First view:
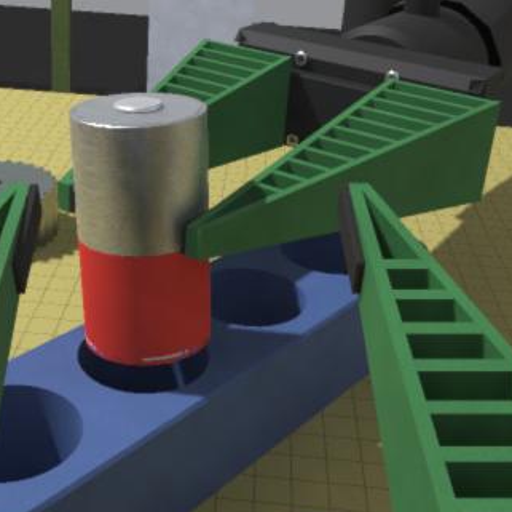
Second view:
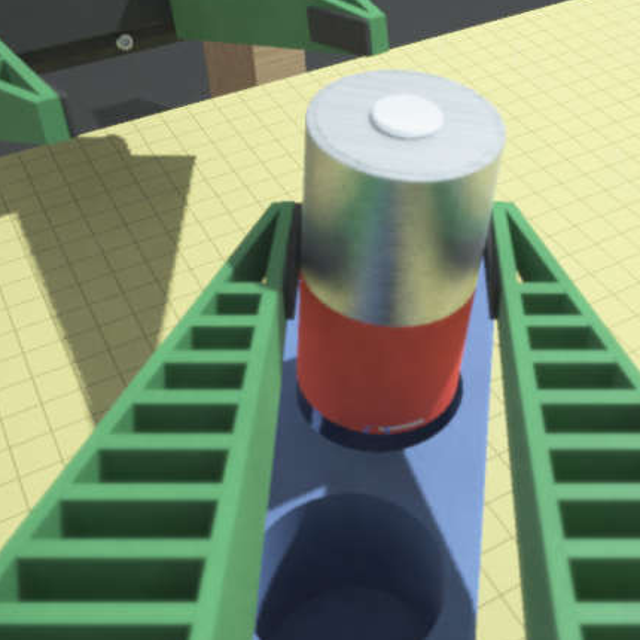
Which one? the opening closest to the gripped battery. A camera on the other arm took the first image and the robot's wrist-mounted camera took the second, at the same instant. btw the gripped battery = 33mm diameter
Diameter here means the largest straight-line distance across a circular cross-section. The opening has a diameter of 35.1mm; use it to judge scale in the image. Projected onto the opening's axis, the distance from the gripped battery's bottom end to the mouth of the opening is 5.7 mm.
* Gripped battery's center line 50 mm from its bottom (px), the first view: (140, 151)
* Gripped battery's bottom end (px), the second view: (377, 370)
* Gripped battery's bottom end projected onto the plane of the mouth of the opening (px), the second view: (377, 389)
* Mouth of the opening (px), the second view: (379, 384)
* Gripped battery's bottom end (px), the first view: (148, 334)
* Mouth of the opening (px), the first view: (143, 353)

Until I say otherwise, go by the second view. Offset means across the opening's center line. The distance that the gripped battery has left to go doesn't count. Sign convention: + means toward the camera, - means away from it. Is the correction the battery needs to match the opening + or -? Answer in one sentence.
The correction is -.

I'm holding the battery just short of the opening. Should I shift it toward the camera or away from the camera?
I should shift it away from the camera.
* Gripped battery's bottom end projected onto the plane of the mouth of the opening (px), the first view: (147, 352)
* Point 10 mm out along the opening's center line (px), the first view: (144, 321)

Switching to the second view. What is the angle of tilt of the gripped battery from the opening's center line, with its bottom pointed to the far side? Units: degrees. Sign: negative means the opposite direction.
1
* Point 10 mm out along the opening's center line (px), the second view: (379, 351)
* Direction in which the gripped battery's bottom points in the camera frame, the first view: [0.02, 0.93, 0.36]
